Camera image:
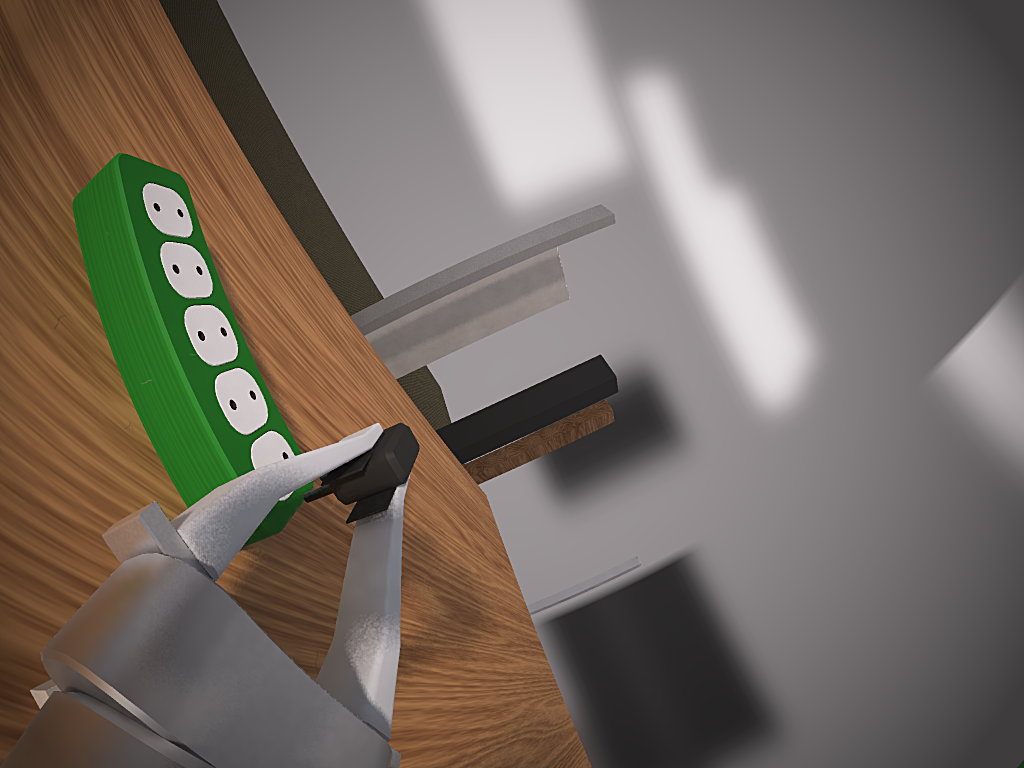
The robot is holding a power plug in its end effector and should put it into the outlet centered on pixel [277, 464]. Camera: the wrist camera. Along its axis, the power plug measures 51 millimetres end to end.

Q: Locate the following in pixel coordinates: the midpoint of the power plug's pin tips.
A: (313, 487)

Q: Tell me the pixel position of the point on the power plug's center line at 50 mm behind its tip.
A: (405, 450)

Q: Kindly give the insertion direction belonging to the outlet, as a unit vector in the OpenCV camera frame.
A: [-0.91, 0.42, -0.01]

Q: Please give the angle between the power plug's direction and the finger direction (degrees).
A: 90°

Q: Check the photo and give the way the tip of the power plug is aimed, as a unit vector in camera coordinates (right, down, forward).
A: [-0.91, 0.39, 0.11]

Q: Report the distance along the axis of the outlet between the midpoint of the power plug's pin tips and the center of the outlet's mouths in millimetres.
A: 8.8 mm

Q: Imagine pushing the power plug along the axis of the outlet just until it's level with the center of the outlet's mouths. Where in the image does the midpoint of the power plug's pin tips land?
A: (299, 494)

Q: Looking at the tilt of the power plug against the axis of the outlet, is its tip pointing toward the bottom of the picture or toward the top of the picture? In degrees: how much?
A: Up, 1°

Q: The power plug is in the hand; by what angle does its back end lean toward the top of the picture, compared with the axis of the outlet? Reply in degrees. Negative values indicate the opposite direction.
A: -1

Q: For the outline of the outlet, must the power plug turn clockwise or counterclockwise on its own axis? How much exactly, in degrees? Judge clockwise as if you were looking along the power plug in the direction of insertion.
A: Clockwise, 3°

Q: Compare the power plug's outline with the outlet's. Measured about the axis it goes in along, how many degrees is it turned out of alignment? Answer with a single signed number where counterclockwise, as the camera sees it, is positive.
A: +3 degrees

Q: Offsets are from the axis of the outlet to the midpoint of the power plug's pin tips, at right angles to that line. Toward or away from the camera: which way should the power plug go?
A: Toward the camera

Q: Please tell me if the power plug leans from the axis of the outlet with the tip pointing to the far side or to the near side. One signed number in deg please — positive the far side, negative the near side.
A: 7

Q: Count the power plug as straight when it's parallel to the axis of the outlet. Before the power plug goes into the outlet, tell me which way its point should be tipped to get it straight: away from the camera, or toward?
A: Toward

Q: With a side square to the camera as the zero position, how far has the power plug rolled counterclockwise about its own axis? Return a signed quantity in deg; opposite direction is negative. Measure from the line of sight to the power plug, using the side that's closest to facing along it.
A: 19
